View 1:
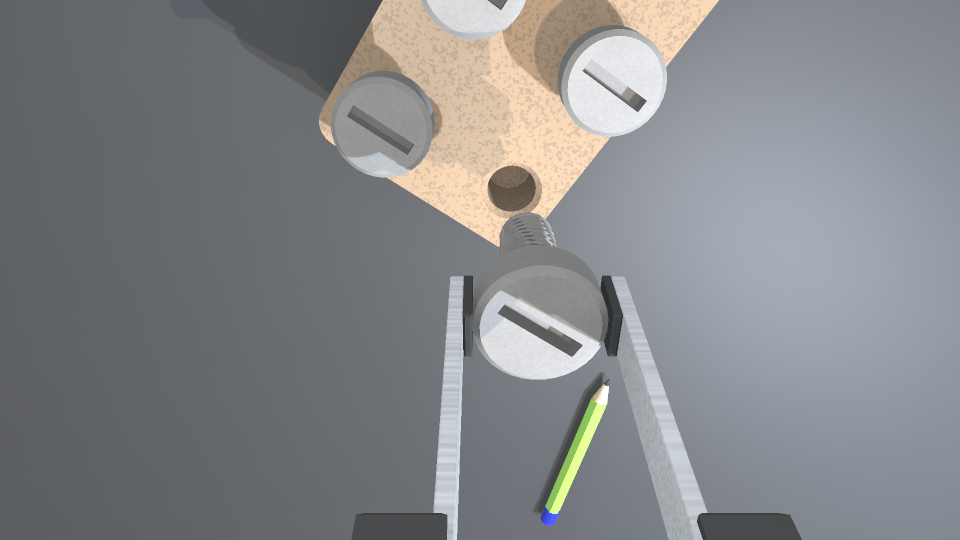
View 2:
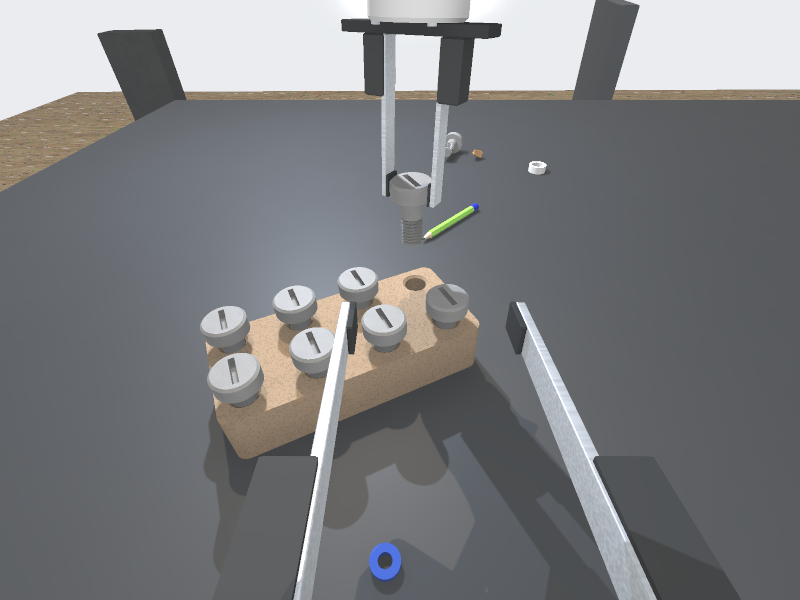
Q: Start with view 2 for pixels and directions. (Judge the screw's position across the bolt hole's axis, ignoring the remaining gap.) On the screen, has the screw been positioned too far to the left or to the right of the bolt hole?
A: It has been positioned too far to the left.
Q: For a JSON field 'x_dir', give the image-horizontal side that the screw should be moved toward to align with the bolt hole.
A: right
